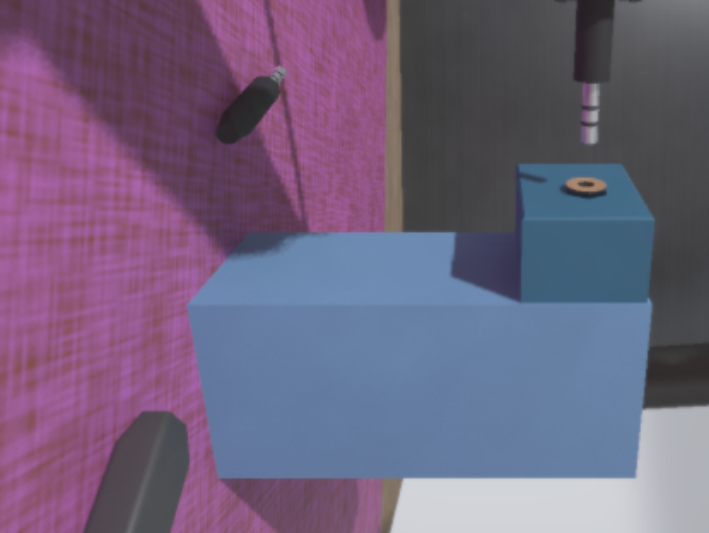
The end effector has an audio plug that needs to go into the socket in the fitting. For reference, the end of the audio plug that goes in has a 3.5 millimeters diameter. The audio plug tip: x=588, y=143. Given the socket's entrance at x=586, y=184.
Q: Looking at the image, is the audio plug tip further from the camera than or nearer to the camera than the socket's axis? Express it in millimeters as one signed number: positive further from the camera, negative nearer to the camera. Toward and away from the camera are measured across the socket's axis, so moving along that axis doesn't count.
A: -0.5
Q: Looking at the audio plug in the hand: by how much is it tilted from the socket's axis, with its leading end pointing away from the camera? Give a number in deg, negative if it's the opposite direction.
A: 0
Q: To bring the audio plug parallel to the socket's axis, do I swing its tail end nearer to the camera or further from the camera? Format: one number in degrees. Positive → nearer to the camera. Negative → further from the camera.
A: 0
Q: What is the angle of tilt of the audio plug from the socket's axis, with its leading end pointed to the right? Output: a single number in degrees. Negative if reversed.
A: 0
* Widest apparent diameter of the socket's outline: 17 px
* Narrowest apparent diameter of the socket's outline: 6 px
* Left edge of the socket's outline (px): x=577, y=183
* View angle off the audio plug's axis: 73°
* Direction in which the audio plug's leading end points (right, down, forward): [0.00, 0.94, 0.33]
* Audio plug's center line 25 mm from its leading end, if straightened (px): x=594, y=26
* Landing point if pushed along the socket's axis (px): x=586, y=185
